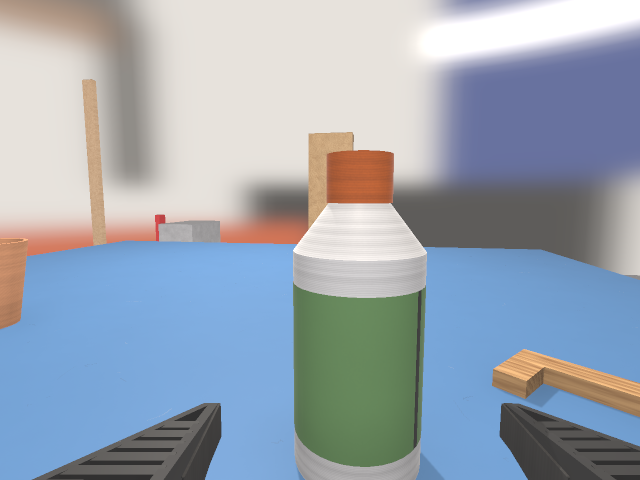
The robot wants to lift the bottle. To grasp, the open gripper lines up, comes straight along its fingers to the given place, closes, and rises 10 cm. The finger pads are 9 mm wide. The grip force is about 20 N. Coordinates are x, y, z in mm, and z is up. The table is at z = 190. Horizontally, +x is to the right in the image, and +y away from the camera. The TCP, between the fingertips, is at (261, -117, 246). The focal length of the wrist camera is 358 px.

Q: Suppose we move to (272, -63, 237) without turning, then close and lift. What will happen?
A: It's held firmly, and lifts cleanly.
